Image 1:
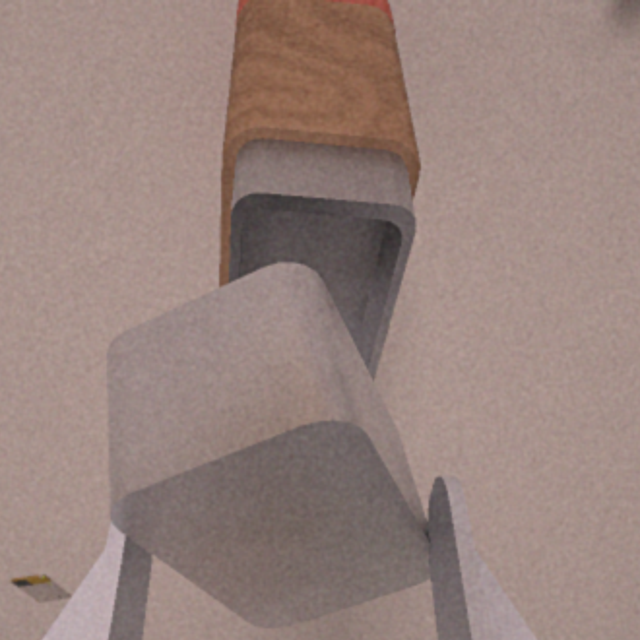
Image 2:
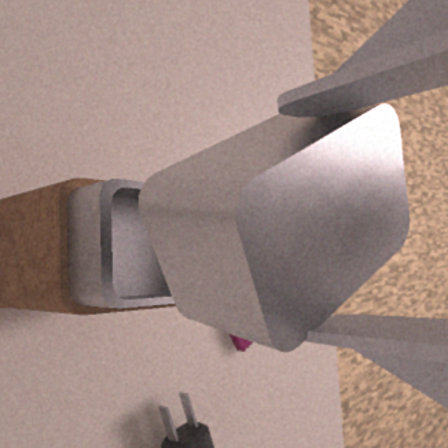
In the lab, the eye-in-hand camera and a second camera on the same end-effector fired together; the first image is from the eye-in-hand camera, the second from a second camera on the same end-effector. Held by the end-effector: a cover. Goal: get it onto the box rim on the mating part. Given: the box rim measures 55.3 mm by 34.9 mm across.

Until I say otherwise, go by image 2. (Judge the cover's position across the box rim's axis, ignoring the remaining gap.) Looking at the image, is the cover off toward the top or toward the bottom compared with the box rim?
It's off toward the top of the image.
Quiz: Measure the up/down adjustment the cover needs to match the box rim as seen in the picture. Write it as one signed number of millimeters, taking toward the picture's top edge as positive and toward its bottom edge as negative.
-8.1 mm
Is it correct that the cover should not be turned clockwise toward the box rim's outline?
No
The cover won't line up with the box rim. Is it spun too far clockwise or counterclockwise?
It's spun 28° too far counterclockwise.
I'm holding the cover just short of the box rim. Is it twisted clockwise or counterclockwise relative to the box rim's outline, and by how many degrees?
Counterclockwise, 28 degrees.
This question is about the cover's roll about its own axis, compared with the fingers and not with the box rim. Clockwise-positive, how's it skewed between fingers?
-23°
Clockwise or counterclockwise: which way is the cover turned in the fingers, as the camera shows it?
counterclockwise
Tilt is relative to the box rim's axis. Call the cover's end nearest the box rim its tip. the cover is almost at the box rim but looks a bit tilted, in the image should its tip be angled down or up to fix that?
its tip should be angled down.
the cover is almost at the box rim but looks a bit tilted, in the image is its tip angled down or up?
its tip is angled up.
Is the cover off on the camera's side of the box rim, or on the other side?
the other side
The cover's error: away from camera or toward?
Away from the camera.
